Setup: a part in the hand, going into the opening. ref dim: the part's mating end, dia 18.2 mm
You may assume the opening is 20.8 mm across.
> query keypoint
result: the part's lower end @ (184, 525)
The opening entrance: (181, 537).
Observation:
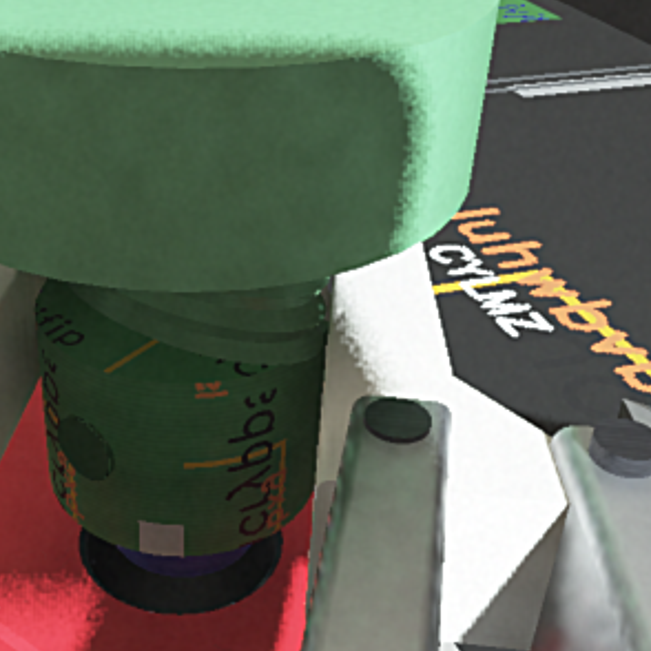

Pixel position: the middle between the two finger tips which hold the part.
(197, 273)
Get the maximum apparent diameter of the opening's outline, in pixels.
187 px
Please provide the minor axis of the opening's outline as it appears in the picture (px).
131 px
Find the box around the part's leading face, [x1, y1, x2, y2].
[113, 478, 254, 576]
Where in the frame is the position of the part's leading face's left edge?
(112, 525)
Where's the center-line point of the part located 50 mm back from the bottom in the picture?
(185, 80)
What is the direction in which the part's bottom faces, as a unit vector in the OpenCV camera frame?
[-0.02, 0.83, 0.56]
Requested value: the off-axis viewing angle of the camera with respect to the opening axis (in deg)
46.4°
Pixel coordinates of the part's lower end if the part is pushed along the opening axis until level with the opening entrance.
(183, 537)
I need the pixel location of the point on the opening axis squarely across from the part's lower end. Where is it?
(181, 525)
